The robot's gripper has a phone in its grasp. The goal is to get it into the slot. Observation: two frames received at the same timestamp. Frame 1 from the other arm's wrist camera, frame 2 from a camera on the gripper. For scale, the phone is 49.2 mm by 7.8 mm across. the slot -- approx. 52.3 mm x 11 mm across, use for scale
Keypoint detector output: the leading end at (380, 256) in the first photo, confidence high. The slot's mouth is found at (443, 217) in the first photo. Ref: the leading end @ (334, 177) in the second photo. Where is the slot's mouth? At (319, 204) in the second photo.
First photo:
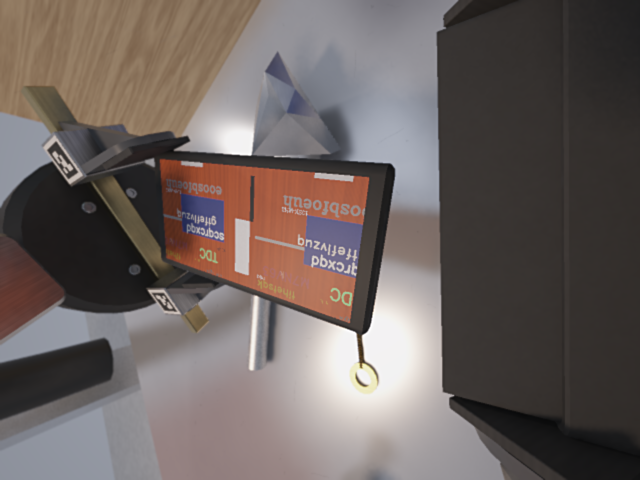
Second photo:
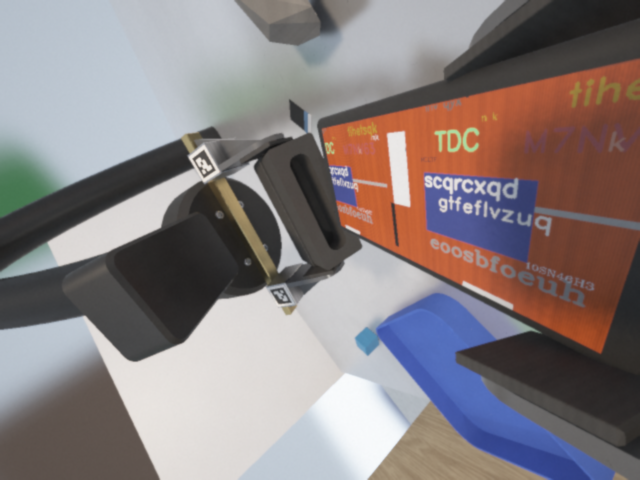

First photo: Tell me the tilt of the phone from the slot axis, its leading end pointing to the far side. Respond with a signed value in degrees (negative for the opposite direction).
4

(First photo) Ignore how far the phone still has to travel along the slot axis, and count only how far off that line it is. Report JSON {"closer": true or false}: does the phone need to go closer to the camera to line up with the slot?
{"closer": true}

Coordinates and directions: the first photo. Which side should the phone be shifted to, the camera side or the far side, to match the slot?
The camera side, 6.1 mm.

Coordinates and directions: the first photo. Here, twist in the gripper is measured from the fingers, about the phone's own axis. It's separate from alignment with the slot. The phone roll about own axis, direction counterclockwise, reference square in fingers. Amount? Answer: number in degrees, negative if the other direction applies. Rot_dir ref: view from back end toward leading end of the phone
19

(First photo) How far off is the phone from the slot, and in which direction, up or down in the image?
9.3 mm down

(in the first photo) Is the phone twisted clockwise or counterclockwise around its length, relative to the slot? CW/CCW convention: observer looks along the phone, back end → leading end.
clockwise
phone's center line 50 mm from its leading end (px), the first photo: (243, 226)
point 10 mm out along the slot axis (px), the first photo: (397, 220)
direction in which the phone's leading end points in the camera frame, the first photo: [0.88, 0.19, -0.42]
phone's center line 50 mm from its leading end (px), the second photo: (420, 191)
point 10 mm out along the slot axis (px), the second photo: (327, 203)
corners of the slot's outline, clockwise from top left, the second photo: (286, 159), (305, 150), (348, 243), (332, 253)
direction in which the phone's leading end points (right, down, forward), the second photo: [-0.41, -0.29, 0.86]
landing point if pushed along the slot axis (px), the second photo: (321, 182)
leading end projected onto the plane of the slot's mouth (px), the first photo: (445, 257)
